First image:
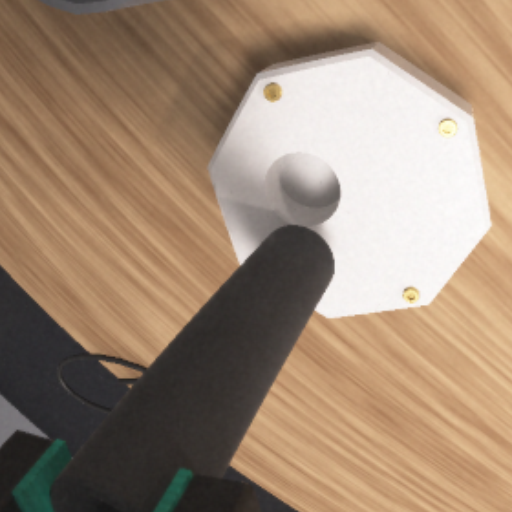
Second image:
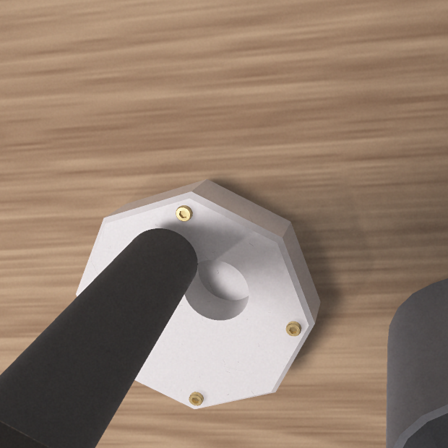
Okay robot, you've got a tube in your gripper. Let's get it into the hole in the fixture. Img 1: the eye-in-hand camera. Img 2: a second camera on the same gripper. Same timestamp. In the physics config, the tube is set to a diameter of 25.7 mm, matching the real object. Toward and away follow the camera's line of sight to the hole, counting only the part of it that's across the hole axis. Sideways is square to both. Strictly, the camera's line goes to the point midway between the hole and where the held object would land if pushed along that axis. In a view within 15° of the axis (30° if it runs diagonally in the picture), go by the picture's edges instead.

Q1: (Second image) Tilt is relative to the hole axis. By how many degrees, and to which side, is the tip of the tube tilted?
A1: 4° to the left

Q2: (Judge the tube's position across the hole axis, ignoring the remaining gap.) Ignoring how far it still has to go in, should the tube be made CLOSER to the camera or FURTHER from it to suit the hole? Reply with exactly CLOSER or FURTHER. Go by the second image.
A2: FURTHER

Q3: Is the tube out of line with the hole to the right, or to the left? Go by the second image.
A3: left

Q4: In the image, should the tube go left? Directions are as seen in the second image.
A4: No

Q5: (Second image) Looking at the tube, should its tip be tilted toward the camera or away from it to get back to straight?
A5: toward

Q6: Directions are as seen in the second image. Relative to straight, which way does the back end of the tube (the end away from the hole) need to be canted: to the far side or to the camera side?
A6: Far side
